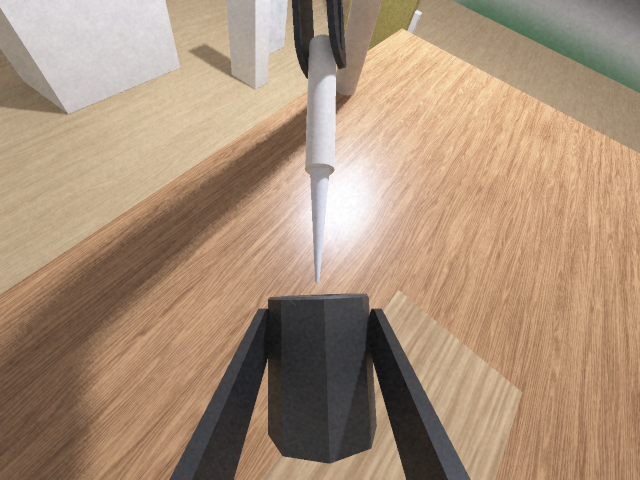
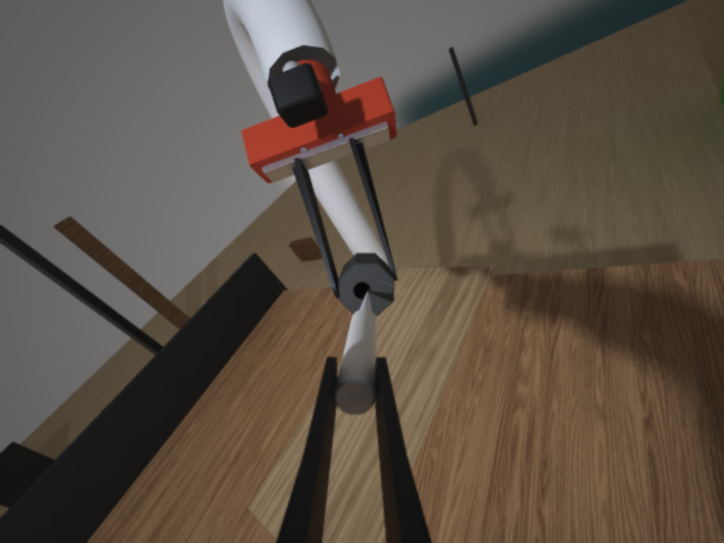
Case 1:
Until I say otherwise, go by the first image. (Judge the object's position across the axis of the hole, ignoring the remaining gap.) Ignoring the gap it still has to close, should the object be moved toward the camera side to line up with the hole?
Yes
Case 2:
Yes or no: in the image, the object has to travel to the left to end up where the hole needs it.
No
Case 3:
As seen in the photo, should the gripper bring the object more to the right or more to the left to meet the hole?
It should bring it more to the right.
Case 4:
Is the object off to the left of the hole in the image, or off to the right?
It's off to the left.
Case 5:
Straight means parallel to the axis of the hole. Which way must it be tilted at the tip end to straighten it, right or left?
right
